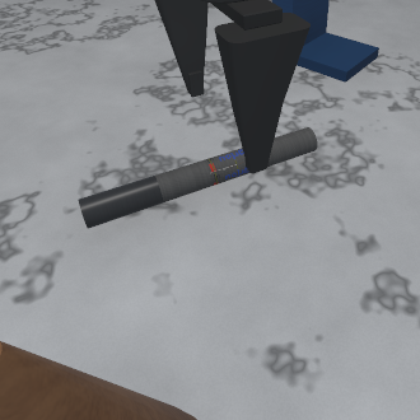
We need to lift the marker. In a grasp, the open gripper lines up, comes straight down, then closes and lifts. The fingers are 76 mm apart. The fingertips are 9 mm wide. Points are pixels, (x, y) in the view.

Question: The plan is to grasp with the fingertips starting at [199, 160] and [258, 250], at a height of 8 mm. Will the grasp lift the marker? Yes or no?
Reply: Yes
